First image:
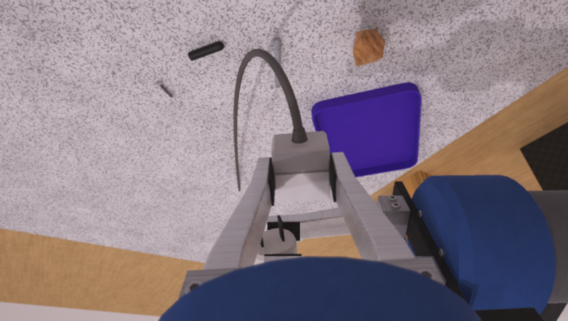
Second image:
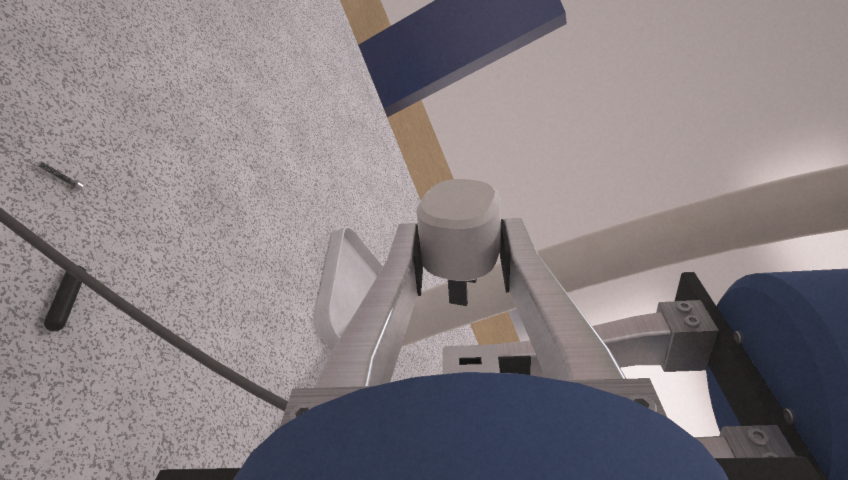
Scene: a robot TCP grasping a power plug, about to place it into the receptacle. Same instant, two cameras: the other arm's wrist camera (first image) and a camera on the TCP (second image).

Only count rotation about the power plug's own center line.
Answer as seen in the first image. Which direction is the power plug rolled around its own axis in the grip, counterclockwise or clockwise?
counterclockwise
